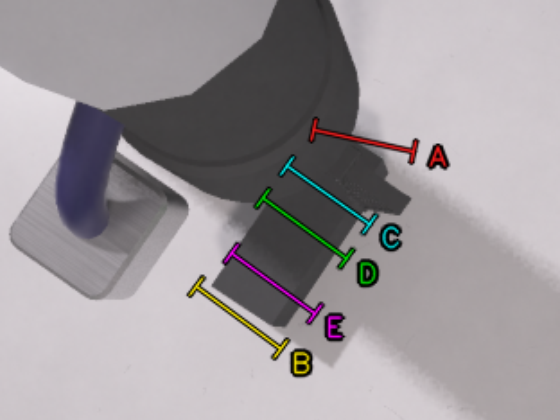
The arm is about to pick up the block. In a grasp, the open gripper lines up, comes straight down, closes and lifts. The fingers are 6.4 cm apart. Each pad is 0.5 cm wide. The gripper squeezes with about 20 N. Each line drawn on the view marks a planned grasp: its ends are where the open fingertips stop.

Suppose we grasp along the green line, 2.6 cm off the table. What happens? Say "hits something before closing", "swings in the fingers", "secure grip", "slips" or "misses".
secure grip
